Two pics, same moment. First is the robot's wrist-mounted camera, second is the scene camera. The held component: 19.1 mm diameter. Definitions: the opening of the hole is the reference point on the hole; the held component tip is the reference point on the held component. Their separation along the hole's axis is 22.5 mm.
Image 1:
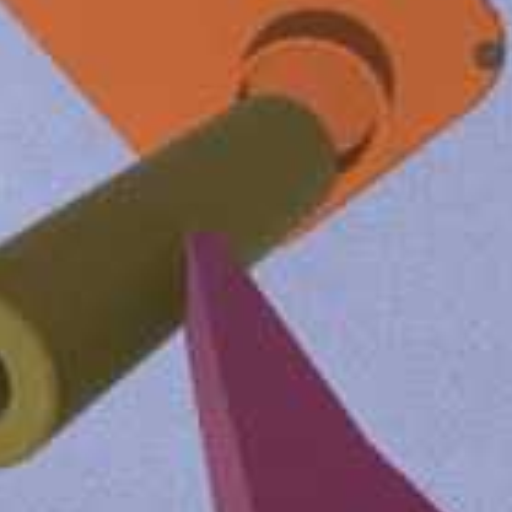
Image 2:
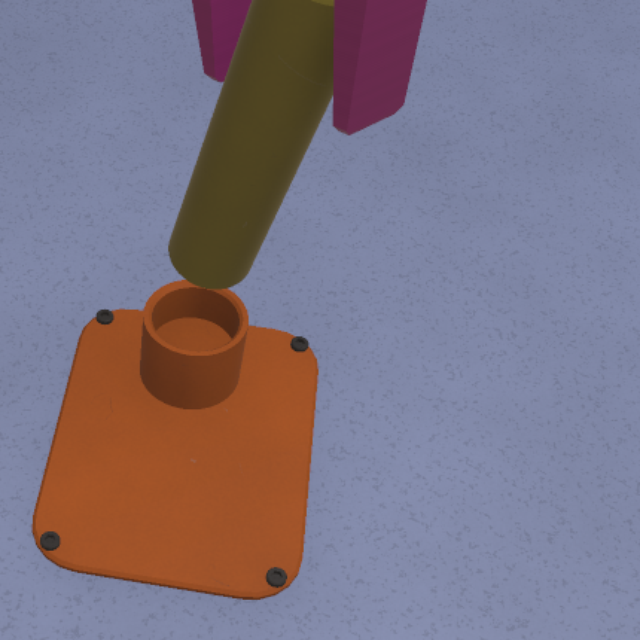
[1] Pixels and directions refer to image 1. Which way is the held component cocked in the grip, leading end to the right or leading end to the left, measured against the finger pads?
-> Right

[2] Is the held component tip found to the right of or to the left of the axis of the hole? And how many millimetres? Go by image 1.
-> 2.5 mm left

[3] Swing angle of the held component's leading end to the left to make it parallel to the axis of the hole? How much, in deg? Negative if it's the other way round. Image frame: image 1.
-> 15

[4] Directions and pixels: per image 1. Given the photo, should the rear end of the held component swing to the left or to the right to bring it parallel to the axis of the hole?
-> Right
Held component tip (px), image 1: (272, 160)
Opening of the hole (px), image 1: (305, 117)
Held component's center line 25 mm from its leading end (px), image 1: (201, 211)
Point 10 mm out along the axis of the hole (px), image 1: (299, 136)
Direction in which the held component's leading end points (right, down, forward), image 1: [0.48, -0.23, 0.85]
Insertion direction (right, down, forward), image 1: [0.24, -0.28, 0.93]
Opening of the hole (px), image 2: (195, 316)
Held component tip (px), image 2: (210, 252)
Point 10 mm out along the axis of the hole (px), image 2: (199, 286)
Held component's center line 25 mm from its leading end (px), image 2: (239, 182)
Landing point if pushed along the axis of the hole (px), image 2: (201, 323)
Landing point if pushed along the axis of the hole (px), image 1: (288, 114)
